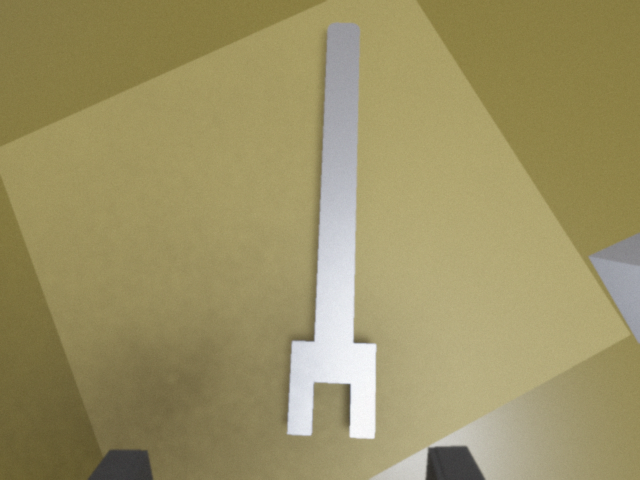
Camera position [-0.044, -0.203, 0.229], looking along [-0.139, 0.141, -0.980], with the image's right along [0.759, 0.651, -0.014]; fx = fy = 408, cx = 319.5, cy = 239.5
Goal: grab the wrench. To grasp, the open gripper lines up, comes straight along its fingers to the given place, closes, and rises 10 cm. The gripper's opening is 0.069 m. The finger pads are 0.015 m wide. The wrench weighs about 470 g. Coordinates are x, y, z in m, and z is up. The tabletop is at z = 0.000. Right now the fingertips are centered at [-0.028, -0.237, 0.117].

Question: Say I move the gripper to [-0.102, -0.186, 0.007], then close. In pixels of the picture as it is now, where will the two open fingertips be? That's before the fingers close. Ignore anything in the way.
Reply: [204, 231] and [328, 229]

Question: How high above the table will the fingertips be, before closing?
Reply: 0.007 m

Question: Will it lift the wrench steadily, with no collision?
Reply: No

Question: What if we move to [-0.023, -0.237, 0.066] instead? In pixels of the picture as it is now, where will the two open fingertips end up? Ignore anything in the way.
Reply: [217, 432] and [402, 430]

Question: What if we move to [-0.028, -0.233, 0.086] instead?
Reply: [198, 429] and [409, 427]

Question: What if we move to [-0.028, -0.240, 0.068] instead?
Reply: [202, 430] and [388, 428]

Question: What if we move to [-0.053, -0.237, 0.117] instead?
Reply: [84, 402] and [347, 398]

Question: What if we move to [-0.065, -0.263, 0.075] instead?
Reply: [77, 416] and [269, 413]

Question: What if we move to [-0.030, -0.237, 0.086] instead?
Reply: [186, 432] and [396, 430]

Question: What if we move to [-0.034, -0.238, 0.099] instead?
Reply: [157, 439] and [390, 436]
